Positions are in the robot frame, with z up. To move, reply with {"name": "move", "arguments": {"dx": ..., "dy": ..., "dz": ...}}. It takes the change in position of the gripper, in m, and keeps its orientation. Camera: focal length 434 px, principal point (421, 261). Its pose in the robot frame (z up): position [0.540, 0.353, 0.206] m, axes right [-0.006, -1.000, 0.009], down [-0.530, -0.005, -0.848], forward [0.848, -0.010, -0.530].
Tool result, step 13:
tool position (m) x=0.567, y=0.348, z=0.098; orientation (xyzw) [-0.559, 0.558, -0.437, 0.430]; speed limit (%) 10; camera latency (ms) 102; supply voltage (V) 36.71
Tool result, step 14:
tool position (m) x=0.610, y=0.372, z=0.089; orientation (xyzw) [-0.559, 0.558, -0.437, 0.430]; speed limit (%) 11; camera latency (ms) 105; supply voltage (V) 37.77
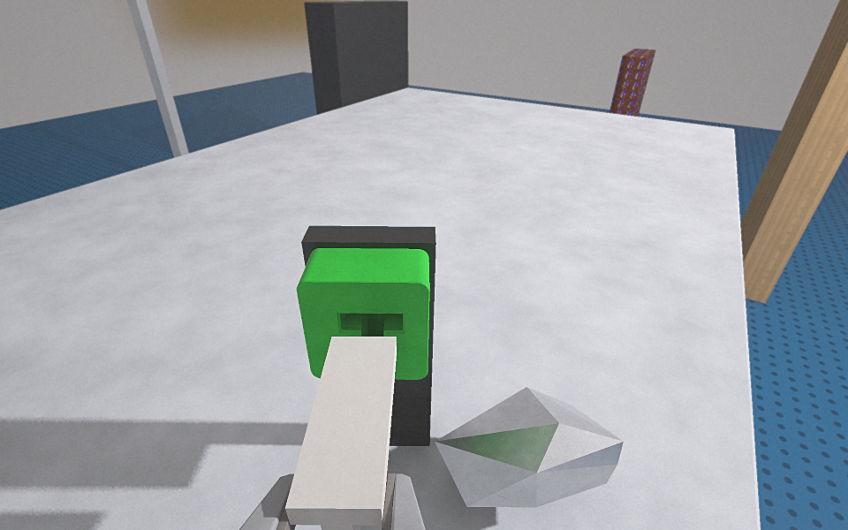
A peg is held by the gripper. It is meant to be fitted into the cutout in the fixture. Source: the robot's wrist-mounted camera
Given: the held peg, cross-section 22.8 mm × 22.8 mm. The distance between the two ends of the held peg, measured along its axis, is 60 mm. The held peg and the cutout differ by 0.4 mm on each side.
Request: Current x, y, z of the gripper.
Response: x=0.610, y=0.372, z=0.089
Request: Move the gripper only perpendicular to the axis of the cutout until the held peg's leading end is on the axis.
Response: {"name": "move", "arguments": {"dx": 0.000, "dy": -0.001, "dz": 0.001}}
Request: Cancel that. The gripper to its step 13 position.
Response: {"name": "move", "arguments": {"dx": -0.043, "dy": -0.024, "dz": 0.009}}
